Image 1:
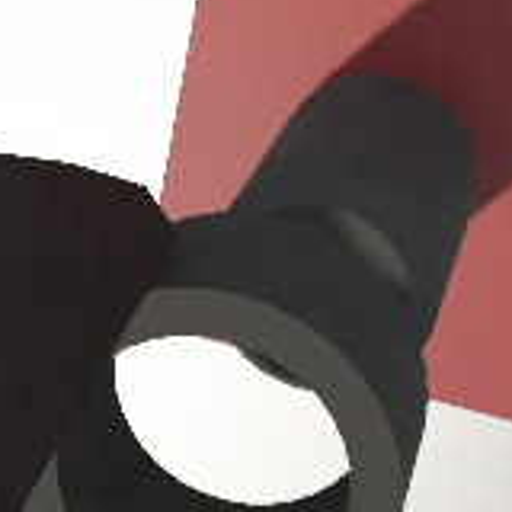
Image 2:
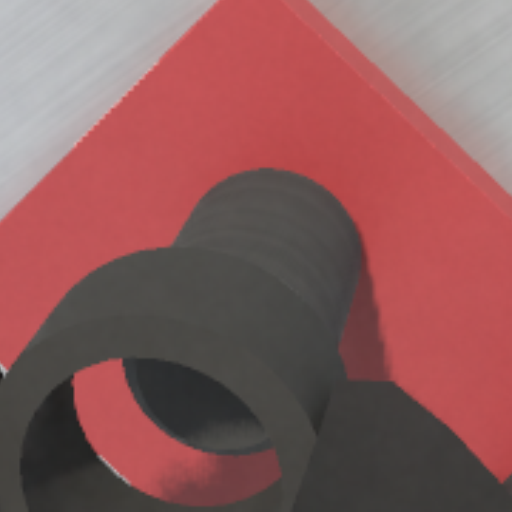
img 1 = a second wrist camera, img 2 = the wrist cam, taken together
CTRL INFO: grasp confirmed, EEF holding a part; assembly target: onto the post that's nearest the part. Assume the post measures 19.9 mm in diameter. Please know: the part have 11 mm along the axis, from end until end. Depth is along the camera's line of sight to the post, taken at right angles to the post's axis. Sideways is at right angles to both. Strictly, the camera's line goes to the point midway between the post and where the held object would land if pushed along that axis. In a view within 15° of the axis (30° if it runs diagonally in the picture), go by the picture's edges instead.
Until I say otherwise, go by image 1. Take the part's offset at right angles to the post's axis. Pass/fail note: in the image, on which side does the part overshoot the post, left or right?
Left

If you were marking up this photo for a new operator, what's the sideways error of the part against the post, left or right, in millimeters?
Left, 1.8 mm

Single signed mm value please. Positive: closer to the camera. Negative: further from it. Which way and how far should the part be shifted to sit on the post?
2.8
